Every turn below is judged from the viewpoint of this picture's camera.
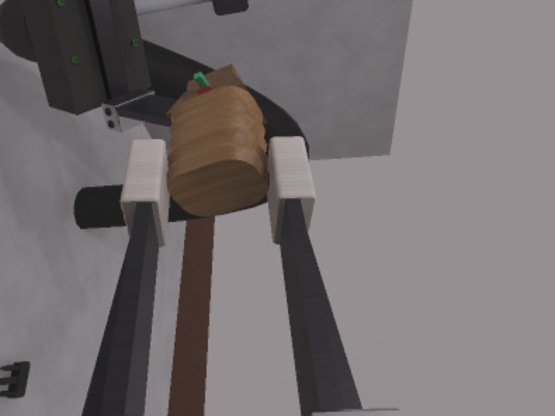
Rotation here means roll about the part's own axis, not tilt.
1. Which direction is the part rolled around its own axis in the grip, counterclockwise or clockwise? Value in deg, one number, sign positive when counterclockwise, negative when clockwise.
+26
